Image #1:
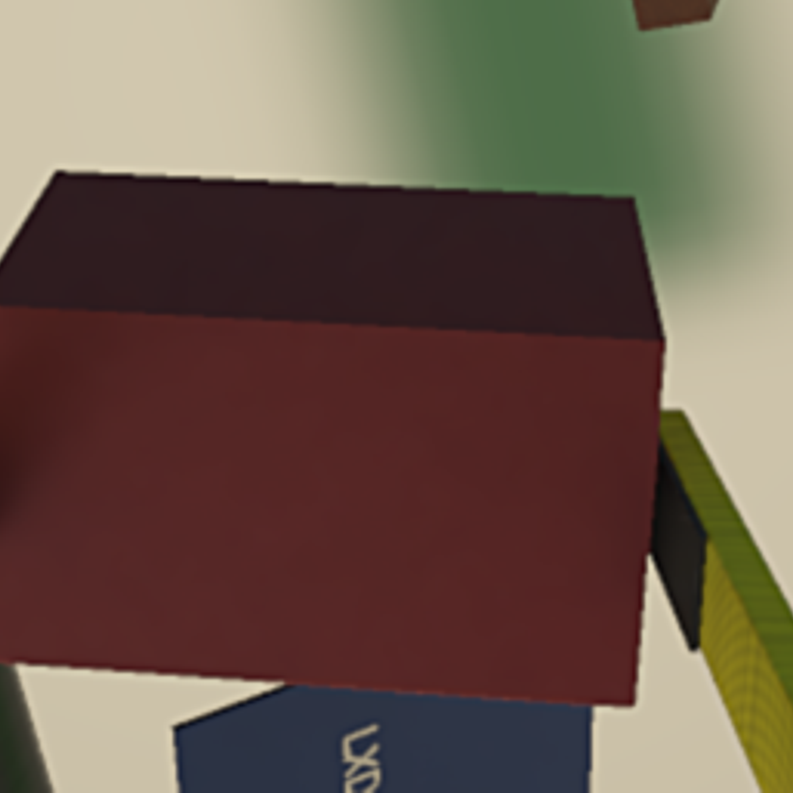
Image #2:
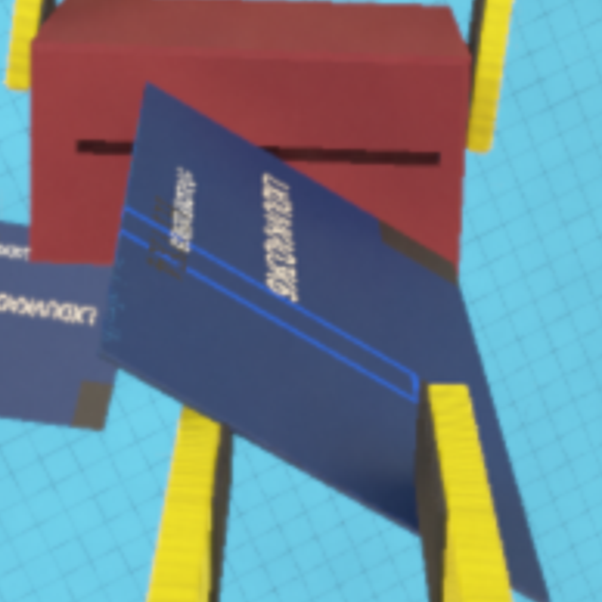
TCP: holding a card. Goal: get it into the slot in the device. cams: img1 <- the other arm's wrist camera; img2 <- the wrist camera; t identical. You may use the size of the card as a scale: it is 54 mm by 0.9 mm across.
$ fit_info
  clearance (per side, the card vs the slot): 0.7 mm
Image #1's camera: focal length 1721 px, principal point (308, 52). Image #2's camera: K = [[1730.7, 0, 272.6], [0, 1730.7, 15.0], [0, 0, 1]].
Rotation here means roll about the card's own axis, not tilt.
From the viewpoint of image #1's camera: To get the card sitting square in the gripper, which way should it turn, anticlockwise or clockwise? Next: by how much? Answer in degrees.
31° clockwise
